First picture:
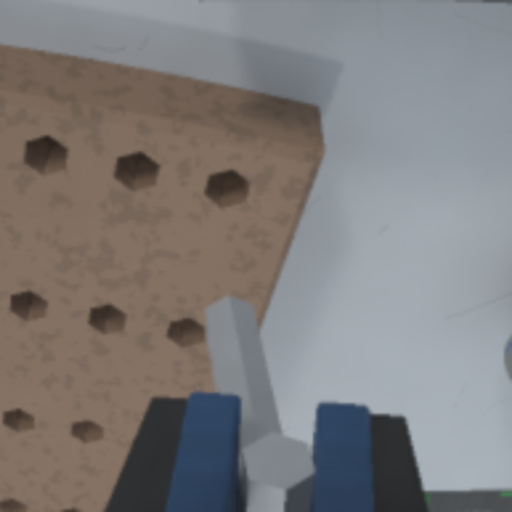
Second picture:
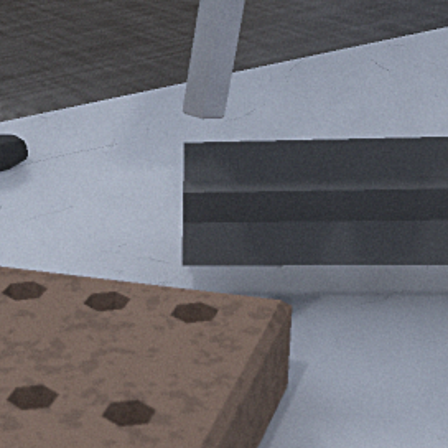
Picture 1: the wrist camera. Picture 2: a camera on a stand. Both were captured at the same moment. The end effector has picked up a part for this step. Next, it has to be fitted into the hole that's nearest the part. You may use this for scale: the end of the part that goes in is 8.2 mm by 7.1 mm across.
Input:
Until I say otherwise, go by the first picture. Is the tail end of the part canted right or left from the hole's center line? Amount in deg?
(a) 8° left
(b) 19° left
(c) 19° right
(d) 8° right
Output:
d
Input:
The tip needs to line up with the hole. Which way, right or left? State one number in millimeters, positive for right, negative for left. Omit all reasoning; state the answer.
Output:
-0.7
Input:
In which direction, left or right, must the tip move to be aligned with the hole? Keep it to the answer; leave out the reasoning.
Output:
Left
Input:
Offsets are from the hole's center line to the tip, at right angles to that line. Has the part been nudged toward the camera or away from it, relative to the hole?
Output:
Toward it
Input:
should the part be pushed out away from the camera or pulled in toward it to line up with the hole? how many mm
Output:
pushed out away from the camera, 2.8 mm
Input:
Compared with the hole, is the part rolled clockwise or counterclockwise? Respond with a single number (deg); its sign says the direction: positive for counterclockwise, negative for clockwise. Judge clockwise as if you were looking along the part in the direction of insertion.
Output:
13
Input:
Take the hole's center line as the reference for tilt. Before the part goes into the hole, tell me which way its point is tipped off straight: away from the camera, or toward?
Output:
Away
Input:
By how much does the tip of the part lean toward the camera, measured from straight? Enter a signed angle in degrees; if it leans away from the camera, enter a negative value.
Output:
-3°
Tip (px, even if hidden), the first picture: [228, 314]
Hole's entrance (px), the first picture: [227, 188]
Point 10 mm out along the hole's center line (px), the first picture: [226, 221]
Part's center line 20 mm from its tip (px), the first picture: [247, 411]
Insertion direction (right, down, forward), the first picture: [-0.02, -0.76, 0.66]
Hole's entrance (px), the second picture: [194, 312]
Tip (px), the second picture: [203, 113]
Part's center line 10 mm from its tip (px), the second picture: [213, 55]
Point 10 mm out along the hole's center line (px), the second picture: [195, 262]
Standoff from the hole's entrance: 36.7 mm
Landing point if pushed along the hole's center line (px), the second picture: [199, 305]
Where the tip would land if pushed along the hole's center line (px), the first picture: [231, 176]
